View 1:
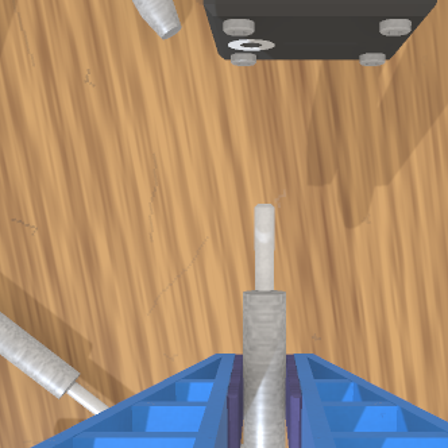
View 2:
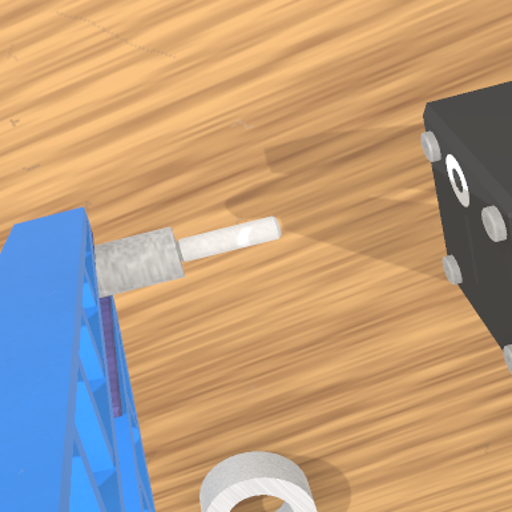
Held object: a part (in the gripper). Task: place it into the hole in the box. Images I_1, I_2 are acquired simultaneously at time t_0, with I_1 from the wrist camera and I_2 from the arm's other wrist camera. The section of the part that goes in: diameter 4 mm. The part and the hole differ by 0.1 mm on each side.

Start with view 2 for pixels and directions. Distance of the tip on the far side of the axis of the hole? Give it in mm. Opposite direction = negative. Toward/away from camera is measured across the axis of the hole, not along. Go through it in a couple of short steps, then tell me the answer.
View 2: tip at (279, 226), hole at (457, 180)
View 1: tip at (264, 204), hole at (251, 45)
Let g be the gap along the axis, d the offset away from view 2's camera, and s the offset downward in view 2
s ≈ 0.3 mm
In view 2 it looks 29.9 mm out along the axis: 0.97 g + 0.25 d = 29.9
In view 1 it looks 2.6 mm across the axis (right is positive): 0.57 d + 0.82 s = 2.6
Solving: g = 29.8 mm, d = 4.1 mm
Answer: 4.1
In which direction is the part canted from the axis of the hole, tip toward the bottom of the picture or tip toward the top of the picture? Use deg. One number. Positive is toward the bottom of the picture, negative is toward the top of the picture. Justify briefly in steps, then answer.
Tip at (279, 226)
30 mm back along its center line: (111, 268)
If it were straight, that would be at (111, 268)
The difference has a component of 0.0 px toward the bottom of the picture
At about 5.83 px/mm, that's 0.0 / 5.83 = 0.0 mm
Its tail end leans asin(0.0 / 30) = 0° that way
Answer: 0
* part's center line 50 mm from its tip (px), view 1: (264, 441)
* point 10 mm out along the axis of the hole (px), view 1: (251, 99)
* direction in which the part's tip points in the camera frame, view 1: [0.00, -0.99, -0.16]
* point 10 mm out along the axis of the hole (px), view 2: (397, 195)
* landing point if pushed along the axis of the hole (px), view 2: (452, 183)
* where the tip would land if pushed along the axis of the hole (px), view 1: (264, 49)
